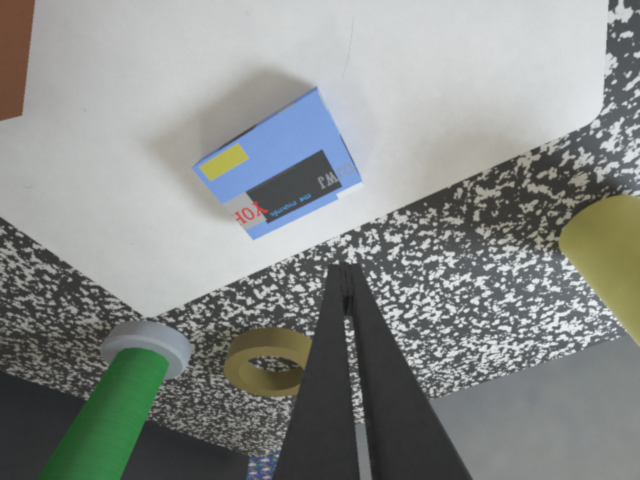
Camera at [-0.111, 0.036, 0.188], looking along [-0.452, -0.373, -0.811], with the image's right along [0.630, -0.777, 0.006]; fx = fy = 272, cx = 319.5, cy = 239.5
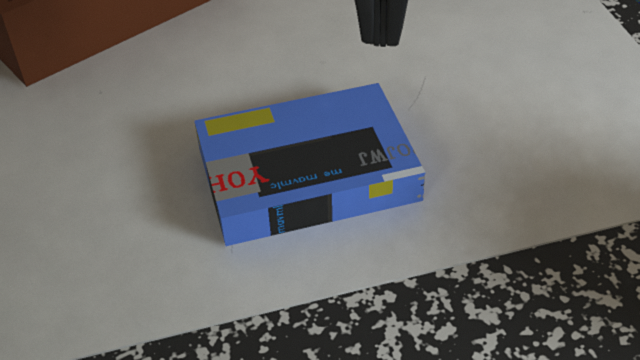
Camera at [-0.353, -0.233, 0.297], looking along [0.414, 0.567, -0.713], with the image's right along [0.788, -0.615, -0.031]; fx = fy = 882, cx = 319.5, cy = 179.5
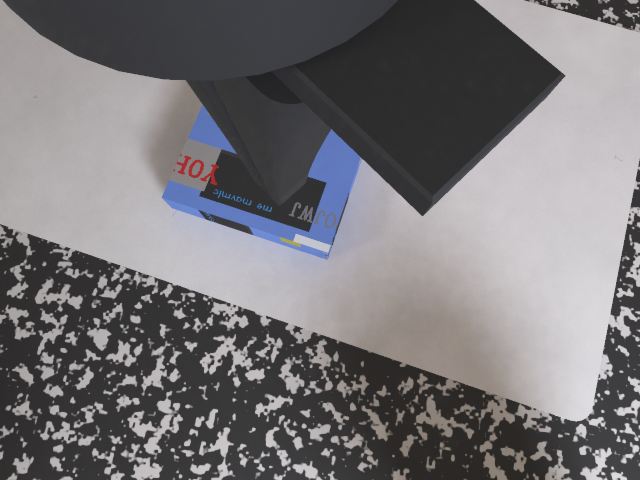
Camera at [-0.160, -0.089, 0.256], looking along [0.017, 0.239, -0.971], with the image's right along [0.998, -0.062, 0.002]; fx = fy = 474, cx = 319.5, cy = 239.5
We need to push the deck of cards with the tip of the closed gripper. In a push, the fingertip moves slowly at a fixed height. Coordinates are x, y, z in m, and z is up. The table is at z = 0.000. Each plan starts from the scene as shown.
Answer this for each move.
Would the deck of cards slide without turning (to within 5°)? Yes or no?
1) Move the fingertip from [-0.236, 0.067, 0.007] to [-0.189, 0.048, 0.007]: No
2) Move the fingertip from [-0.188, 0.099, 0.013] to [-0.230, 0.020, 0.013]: No
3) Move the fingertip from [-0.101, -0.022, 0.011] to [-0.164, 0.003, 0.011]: Yes
